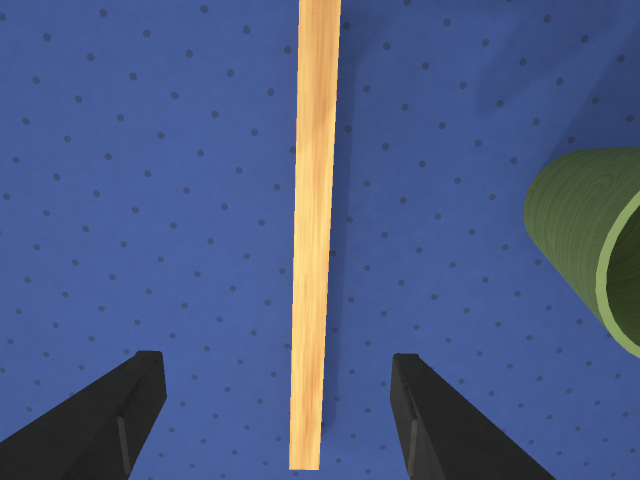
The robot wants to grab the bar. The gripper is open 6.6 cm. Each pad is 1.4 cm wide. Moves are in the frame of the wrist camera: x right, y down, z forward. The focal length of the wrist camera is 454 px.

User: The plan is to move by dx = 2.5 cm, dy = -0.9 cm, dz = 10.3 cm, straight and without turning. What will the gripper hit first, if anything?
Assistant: Nothing

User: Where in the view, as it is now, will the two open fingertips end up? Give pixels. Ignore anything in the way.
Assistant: (281, 299) and (408, 300)

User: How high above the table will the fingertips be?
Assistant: 1.0 cm

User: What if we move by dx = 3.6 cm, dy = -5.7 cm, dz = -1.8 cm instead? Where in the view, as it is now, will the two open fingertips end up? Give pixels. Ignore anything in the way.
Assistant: (282, 168) and (543, 172)

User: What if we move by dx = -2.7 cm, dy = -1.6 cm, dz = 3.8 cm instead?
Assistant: (127, 302) and (302, 304)
